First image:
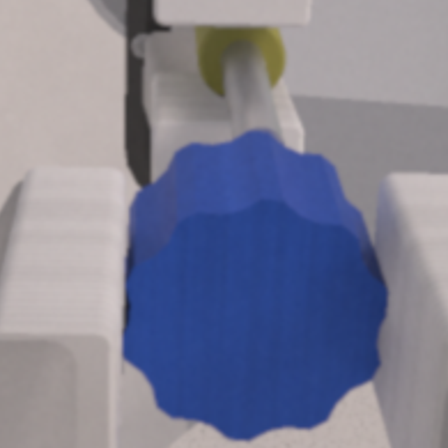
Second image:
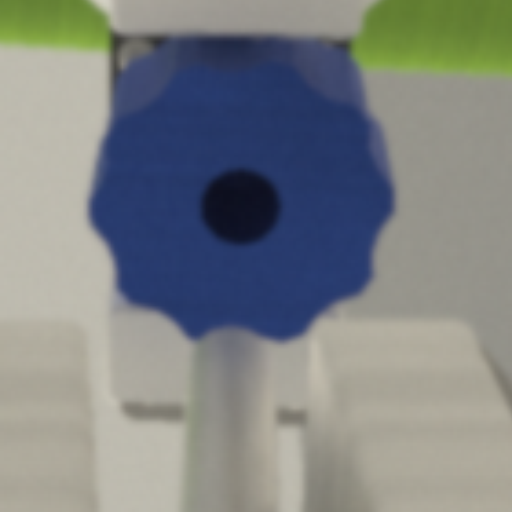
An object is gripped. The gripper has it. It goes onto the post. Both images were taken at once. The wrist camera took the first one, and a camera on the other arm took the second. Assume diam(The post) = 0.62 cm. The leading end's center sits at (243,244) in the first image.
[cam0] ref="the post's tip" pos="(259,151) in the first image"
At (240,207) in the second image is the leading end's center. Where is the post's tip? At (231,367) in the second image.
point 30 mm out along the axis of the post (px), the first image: (281,260)
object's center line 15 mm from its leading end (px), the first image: (253,313)
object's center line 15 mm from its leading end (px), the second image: (240,151)
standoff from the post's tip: 25 mm
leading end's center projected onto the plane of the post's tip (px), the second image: (239,323)
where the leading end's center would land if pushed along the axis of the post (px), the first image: (231,154)
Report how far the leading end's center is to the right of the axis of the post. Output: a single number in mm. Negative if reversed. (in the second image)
1
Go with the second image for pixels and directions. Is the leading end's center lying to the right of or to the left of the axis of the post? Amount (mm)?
right, 1 mm
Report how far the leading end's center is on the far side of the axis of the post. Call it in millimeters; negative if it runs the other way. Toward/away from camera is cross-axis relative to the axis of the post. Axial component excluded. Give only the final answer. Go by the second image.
-3
